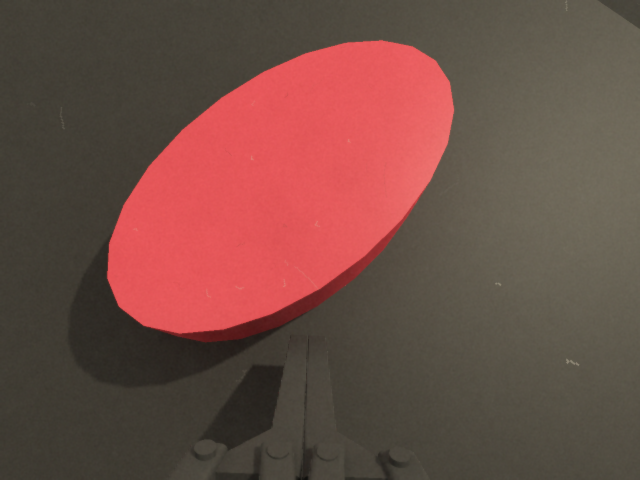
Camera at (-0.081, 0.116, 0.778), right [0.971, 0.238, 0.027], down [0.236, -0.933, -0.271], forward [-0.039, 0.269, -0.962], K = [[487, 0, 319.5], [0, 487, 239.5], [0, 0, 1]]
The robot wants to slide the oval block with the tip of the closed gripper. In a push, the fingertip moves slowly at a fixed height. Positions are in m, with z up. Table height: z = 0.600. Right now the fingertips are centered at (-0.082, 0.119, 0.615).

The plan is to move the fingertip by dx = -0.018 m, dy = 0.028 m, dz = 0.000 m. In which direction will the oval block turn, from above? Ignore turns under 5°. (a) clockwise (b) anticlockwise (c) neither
a

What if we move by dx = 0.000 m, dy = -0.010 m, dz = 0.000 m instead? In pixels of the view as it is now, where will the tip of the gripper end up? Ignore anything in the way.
(298, 399)
